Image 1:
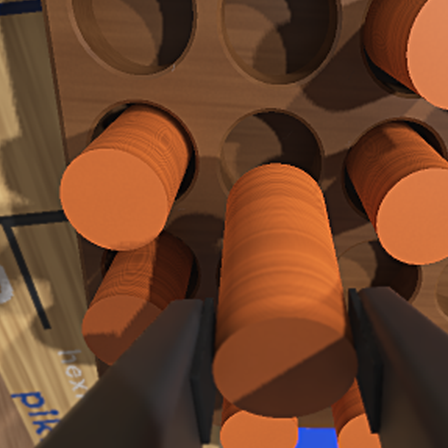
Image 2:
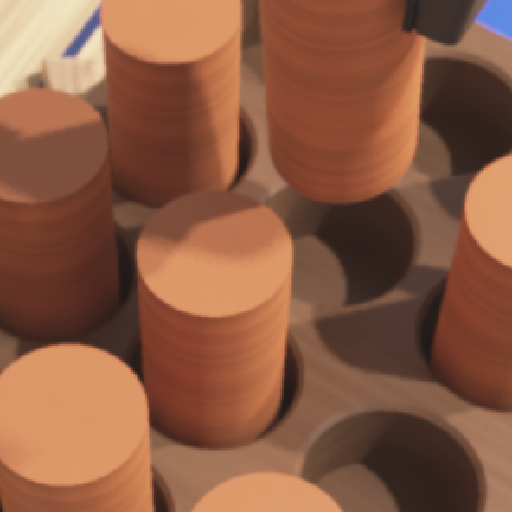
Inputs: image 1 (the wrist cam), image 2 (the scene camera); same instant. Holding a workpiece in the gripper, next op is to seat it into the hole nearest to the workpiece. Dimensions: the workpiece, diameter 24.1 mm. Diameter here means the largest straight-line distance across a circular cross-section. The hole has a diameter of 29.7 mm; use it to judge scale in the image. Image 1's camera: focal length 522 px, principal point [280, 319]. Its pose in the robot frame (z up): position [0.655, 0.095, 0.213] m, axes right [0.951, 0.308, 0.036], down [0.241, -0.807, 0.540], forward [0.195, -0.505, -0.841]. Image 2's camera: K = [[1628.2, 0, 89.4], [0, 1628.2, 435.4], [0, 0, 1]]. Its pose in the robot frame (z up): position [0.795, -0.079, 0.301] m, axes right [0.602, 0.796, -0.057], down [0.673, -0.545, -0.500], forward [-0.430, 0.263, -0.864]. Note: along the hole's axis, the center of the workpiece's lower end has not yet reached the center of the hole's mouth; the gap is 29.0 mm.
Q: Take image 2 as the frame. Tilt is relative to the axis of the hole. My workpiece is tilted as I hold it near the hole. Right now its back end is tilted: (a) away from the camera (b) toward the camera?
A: b
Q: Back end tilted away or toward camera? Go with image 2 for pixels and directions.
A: toward
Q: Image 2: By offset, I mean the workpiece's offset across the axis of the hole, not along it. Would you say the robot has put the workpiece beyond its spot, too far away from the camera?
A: No
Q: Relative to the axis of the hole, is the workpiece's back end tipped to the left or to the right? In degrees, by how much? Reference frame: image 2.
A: Left, 3.3 degrees
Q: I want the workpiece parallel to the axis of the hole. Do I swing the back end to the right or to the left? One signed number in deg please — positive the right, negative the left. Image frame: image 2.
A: 3.3
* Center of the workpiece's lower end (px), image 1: [275, 210]
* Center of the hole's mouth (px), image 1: [271, 166]
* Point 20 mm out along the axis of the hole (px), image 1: [272, 189]
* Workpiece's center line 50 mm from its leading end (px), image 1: [284, 355]
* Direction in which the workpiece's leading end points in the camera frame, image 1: [-0.04, -0.65, 0.76]
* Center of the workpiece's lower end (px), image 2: [341, 140]
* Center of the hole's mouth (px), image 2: [333, 236]
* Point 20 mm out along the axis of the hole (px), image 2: [341, 165]
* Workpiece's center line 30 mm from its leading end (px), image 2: [342, 27]
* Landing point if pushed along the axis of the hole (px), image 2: [329, 245]
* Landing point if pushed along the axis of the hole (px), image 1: [272, 174]
